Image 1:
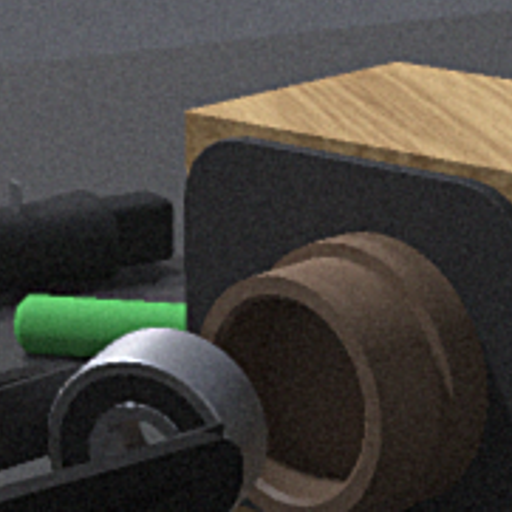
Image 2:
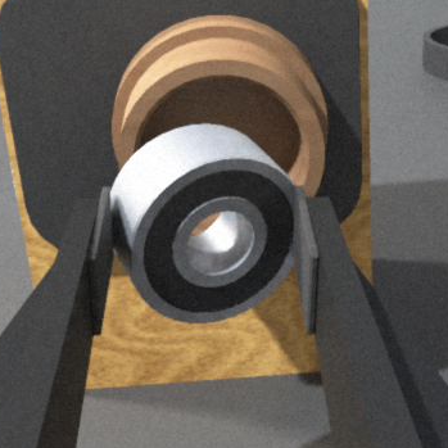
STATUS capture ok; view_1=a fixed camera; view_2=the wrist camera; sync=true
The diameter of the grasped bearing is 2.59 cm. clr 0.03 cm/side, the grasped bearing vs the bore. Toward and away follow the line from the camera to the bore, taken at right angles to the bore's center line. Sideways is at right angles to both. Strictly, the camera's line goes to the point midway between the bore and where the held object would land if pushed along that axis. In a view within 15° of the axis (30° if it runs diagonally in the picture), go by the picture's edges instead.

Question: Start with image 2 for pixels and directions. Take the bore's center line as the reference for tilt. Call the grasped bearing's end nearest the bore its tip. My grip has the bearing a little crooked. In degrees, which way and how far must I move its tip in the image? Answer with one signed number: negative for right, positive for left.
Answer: -21°
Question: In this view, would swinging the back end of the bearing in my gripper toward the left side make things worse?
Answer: No
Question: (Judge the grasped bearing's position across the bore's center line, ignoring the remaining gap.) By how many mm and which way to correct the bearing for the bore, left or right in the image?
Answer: 4.6 mm right
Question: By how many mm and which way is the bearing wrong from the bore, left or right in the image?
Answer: 4.6 mm left
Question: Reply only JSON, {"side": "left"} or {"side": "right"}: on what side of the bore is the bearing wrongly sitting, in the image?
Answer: {"side": "left"}
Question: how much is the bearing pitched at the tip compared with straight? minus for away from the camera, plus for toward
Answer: +4°
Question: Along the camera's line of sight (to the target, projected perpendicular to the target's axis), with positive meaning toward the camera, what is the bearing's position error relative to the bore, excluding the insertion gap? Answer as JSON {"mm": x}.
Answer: {"mm": -0.7}
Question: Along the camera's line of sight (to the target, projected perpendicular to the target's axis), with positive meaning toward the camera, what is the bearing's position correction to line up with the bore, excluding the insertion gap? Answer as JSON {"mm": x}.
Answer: {"mm": 0.7}
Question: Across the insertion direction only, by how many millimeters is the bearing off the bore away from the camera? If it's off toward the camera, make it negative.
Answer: +0.7 mm
